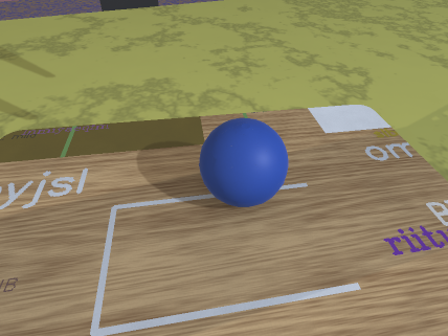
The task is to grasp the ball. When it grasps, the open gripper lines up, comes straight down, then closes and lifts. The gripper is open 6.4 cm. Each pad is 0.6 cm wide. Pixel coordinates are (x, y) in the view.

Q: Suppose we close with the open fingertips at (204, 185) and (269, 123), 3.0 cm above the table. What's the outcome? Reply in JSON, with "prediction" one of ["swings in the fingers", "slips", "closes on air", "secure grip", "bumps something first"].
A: {"prediction": "secure grip"}
